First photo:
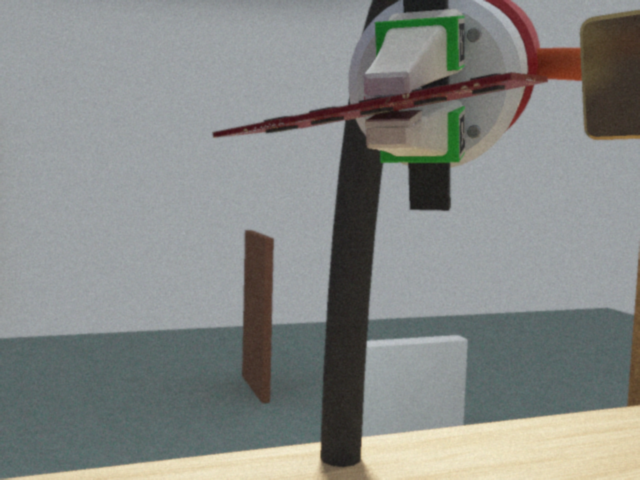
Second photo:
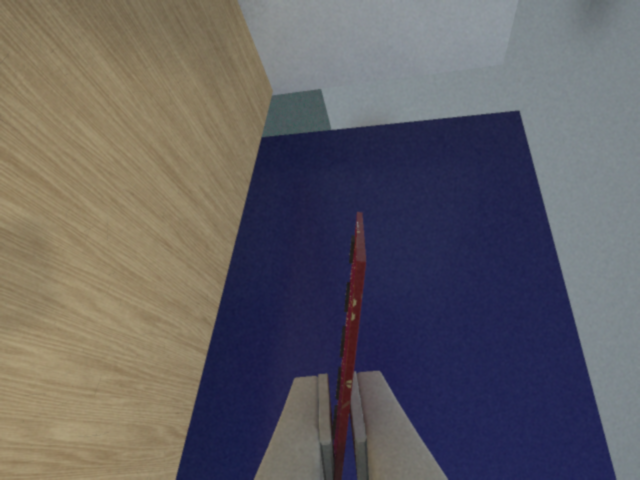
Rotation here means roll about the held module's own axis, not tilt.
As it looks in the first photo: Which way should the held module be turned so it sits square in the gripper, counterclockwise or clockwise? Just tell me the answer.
clockwise

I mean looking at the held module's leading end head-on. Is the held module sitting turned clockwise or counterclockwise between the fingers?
counterclockwise

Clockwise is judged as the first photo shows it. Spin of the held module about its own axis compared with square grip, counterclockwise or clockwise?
counterclockwise

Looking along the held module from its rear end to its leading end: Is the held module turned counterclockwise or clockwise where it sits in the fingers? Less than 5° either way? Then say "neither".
clockwise
